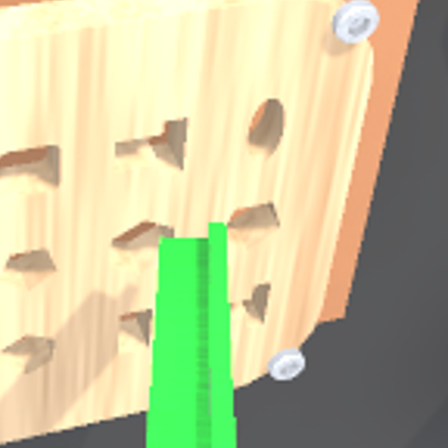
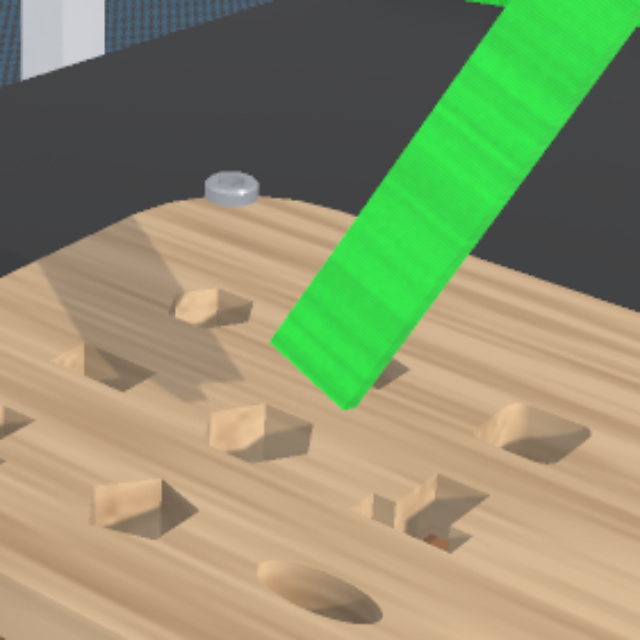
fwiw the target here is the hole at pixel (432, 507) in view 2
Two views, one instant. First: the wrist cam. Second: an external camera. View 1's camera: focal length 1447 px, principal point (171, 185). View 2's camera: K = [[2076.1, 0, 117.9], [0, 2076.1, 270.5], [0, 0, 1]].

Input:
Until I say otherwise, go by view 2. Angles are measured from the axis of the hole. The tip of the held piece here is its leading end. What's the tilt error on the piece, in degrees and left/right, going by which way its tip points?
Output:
30° left

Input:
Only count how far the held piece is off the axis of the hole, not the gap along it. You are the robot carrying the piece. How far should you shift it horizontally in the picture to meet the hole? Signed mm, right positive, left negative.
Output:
+10.8 mm

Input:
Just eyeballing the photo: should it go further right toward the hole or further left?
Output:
It should go further right.

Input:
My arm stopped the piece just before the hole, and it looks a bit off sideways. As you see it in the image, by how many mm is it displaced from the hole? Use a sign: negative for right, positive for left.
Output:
+10.8 mm

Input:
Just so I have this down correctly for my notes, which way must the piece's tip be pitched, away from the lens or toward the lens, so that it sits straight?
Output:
Away

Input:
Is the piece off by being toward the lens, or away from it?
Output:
Away from the lens, 2.7 mm.

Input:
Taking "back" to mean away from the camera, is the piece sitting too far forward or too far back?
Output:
too far back
